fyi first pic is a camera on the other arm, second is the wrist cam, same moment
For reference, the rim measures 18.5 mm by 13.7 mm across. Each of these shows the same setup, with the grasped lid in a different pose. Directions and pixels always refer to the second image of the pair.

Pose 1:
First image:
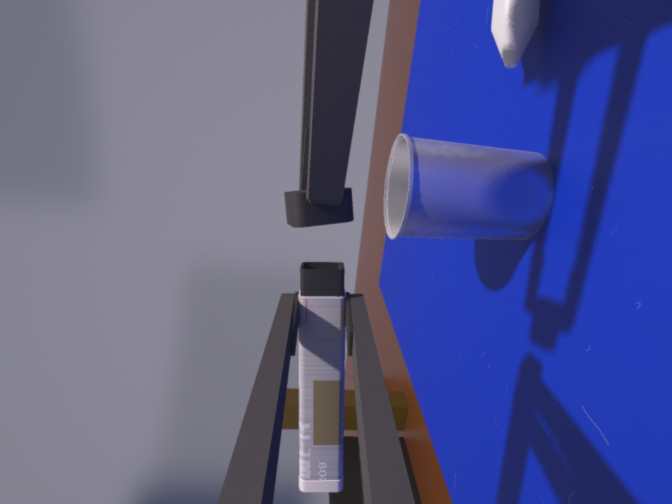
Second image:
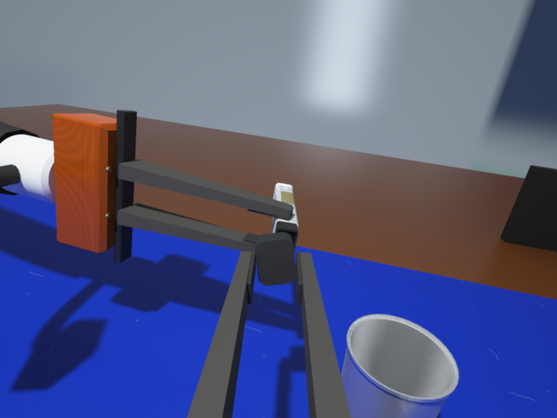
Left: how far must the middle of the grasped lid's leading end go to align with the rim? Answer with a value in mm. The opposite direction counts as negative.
-6
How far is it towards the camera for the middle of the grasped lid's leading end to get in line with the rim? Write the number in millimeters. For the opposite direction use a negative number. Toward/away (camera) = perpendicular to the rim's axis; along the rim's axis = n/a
-2
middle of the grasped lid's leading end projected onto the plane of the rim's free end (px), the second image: [275, 239]

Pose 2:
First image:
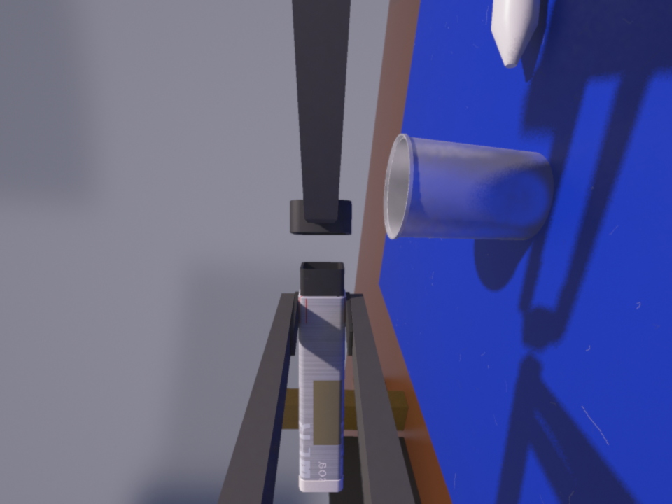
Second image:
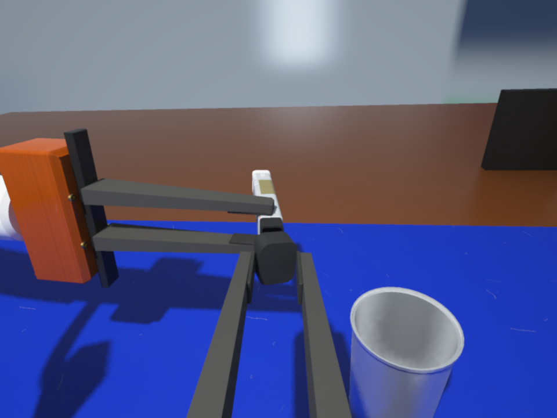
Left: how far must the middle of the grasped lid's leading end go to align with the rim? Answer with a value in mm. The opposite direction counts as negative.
-2
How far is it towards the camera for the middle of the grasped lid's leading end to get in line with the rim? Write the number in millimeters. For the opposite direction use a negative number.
-1
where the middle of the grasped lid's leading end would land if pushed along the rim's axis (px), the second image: [268, 239]

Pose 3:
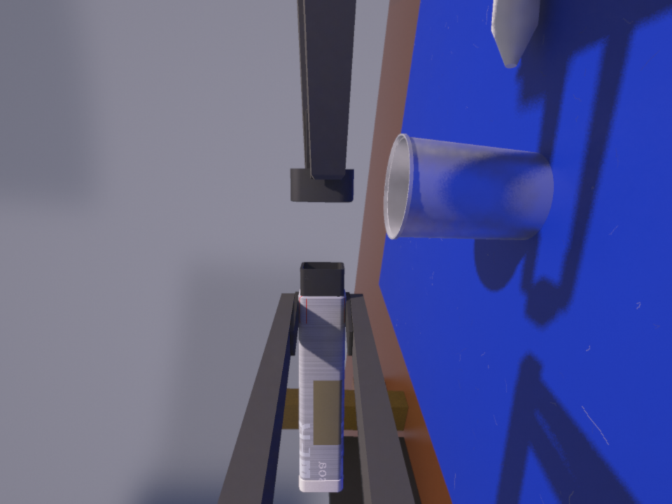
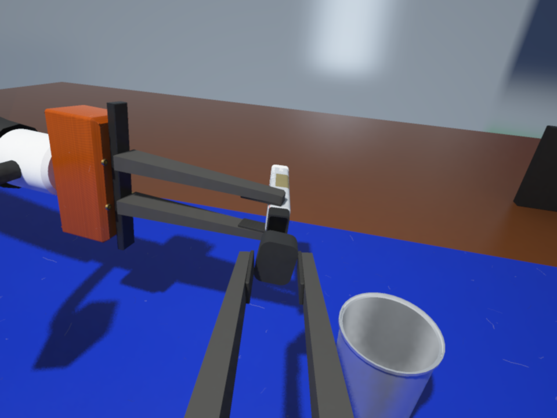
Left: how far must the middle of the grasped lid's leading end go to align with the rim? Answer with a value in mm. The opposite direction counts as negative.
0
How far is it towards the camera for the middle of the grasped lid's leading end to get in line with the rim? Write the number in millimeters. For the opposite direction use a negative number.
0
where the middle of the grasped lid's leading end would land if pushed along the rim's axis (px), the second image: [276, 228]
